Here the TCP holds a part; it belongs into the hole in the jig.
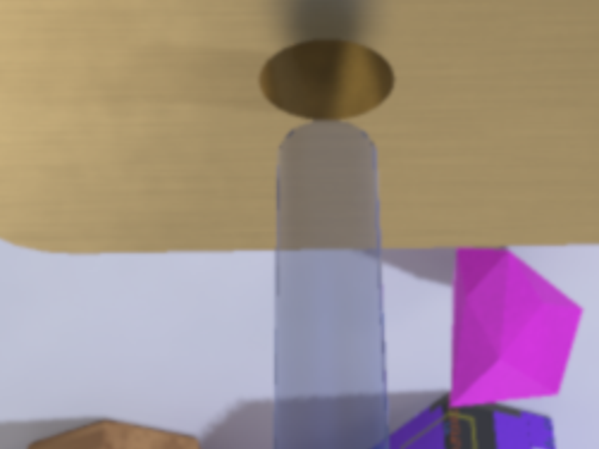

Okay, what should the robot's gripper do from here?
It's lined up and straight, so push it straight in.

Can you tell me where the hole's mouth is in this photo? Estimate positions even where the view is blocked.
[326, 81]

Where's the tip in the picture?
[327, 146]

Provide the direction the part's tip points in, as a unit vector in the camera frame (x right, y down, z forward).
[-0.01, -0.72, 0.70]

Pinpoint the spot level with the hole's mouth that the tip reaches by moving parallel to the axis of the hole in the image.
[326, 88]
